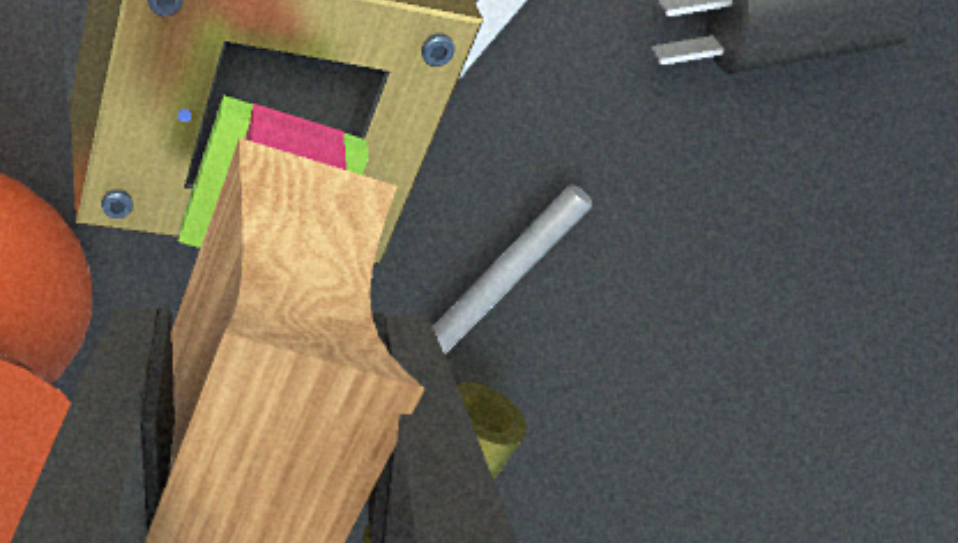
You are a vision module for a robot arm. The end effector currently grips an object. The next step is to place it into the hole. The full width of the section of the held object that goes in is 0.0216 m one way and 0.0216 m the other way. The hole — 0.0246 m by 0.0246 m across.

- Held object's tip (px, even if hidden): (272, 169)
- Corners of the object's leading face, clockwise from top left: (234, 101), (346, 136), (307, 231), (201, 200)
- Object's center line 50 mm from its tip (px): (266, 369)
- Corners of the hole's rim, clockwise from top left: (226, 44), (386, 73), (335, 207), (187, 185)
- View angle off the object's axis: 28 degrees
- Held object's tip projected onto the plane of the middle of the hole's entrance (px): (266, 145)

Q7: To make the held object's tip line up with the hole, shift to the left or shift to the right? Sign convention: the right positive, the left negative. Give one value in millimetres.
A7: 3

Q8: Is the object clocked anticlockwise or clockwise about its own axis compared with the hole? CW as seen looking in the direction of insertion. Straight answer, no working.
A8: Clockwise

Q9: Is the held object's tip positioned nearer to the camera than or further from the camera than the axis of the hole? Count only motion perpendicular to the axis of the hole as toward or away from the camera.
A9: Further

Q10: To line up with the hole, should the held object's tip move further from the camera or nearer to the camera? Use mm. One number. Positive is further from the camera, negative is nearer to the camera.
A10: -2

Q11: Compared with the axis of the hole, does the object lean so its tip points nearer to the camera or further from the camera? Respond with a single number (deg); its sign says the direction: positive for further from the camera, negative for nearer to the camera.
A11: 9

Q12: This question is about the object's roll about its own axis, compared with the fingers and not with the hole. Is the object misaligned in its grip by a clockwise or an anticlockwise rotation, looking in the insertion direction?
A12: Clockwise

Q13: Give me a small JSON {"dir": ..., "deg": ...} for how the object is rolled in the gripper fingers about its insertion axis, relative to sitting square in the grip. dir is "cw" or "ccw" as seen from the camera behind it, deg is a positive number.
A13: {"dir": "cw", "deg": 17}

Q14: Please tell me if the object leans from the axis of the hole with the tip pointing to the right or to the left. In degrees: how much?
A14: Right, 7 degrees

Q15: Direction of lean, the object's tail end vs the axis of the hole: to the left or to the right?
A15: Left
